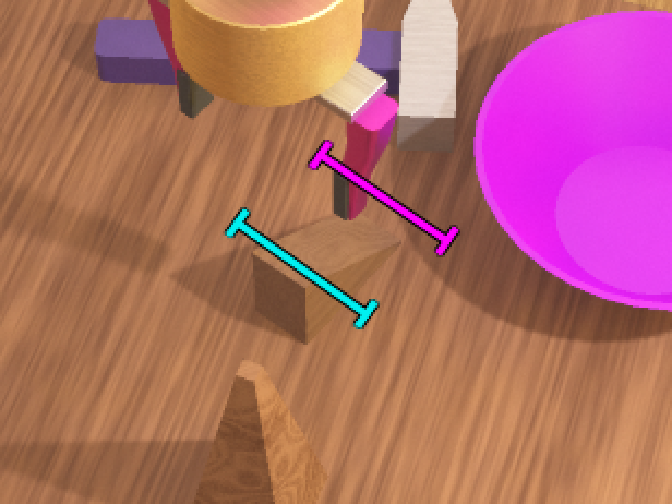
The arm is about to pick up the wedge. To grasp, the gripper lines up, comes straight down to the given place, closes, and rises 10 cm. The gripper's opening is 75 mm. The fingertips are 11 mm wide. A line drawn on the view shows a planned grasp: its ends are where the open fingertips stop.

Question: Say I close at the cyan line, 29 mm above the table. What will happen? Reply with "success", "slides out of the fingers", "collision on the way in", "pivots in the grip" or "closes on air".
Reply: success
